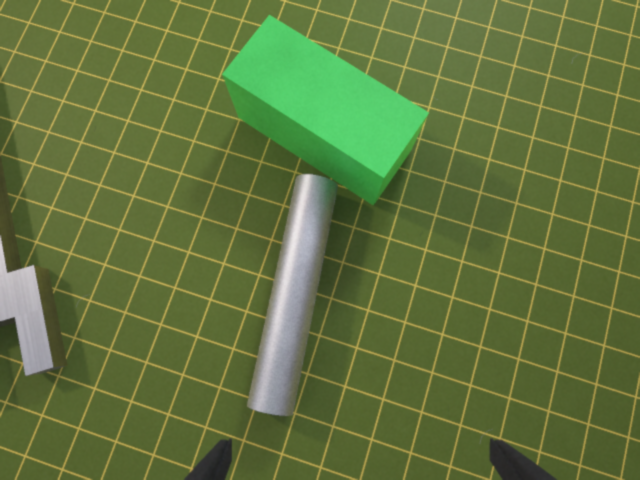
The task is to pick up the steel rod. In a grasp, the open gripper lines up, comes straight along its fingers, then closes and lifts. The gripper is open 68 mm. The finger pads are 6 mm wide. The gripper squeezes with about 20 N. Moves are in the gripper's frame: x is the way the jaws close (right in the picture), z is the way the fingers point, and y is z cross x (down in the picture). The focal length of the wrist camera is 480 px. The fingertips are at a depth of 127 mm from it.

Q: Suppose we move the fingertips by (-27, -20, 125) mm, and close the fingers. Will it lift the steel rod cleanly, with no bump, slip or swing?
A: No.
